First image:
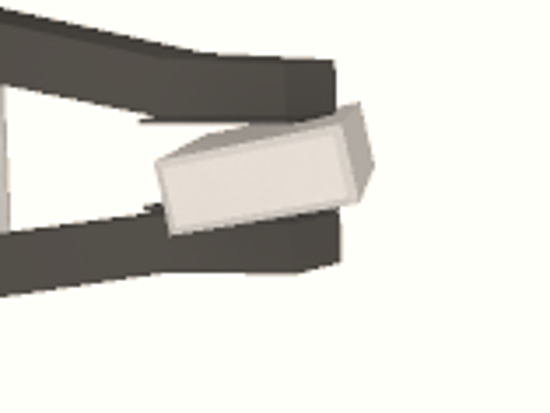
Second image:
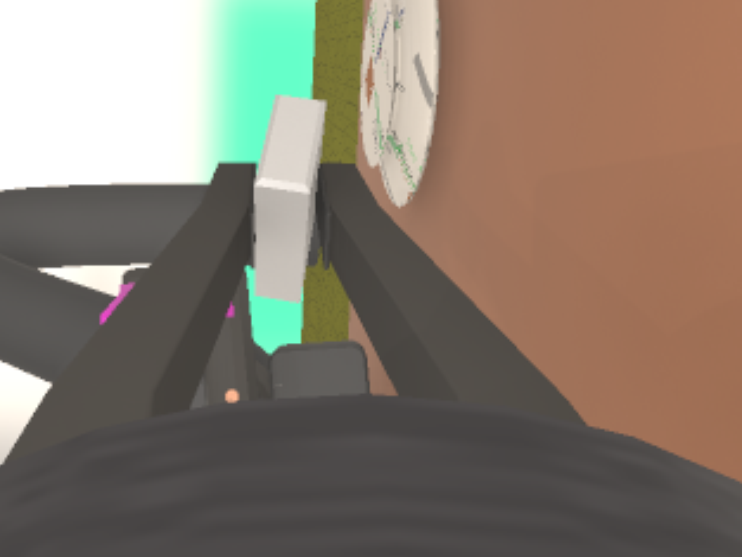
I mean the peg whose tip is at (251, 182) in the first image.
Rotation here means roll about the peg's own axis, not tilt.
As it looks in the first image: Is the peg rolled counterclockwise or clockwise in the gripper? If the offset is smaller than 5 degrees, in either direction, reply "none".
counterclockwise
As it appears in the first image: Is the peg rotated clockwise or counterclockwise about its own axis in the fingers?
counterclockwise
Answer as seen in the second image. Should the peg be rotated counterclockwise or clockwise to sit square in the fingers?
counterclockwise
